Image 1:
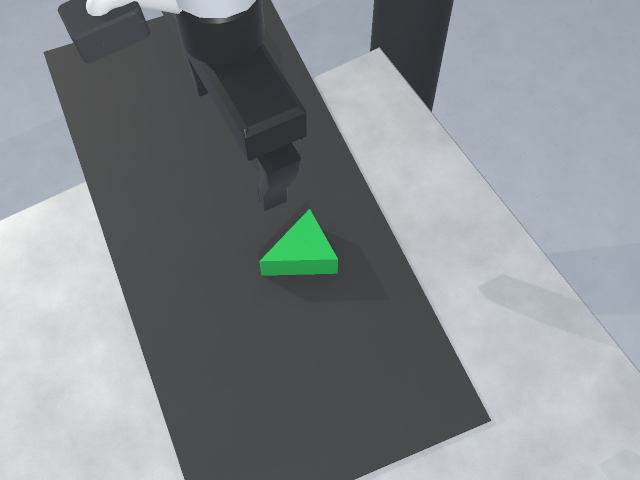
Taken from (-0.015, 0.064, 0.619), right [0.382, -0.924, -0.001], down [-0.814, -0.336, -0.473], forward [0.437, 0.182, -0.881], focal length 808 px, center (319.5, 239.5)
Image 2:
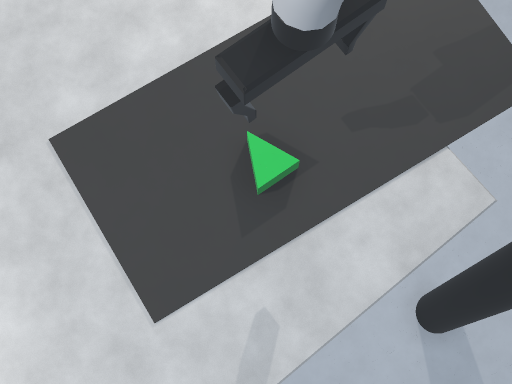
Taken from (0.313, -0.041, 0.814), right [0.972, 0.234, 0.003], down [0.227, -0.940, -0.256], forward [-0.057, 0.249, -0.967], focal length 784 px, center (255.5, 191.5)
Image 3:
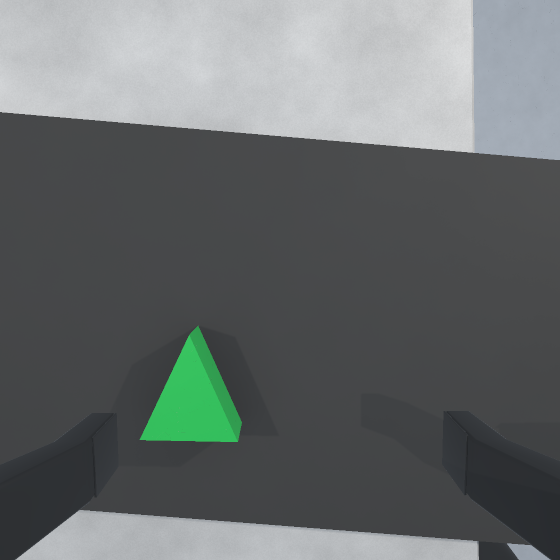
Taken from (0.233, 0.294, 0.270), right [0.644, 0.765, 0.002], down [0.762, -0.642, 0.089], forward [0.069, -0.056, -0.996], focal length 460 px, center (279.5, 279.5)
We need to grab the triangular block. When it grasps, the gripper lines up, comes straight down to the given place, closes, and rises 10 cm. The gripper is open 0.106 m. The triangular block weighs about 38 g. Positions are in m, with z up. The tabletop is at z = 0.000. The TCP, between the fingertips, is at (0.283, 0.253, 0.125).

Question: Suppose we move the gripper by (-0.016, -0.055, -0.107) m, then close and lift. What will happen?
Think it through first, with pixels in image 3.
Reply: Open fingertips: (91, 396) and (280, 395)
Their height above the table: 0.018 m
Way in: clear.
The fingers overlap it by 0.009 m from their tips.
Width at the pads: 0.041 m
Once gripped, the pads press on it about 25° from head-on.
Weight: about 38 g
Center of mass: (193, 397), 0.002 m horizontally from the middle of where it's gripped
The pads can hold that.
Answer: It's held firmly, and lifts cleanly.

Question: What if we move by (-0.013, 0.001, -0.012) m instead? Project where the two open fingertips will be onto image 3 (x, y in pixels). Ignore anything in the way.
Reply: (106, 395) and (409, 393)

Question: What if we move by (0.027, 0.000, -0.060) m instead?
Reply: (201, 426) and (432, 424)

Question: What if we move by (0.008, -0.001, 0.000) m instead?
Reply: (130, 459) and (453, 457)

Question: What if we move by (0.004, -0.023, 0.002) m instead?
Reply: (71, 497) and (398, 495)
